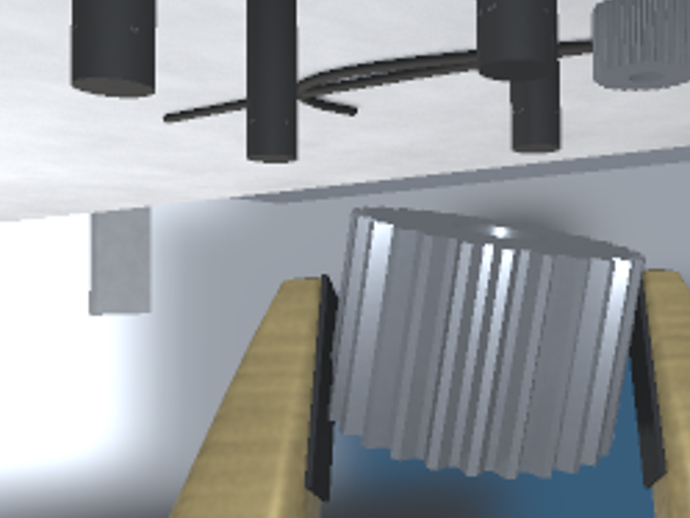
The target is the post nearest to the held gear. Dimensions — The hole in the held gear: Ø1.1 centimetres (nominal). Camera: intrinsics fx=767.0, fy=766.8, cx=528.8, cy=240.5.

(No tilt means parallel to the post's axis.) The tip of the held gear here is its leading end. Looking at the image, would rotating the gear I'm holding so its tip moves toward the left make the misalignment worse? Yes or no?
No
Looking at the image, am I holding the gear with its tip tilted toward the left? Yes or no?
No
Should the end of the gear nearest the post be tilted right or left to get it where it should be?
left
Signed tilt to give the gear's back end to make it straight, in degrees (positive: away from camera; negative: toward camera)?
-10°
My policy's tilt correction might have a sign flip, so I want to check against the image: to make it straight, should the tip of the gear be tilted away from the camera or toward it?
The tip should be tilted away from the camera.
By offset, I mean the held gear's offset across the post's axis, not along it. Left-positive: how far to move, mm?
-2 mm
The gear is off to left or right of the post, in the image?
Left
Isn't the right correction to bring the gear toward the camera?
No
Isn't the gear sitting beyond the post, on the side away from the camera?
No
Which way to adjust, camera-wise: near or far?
Far.
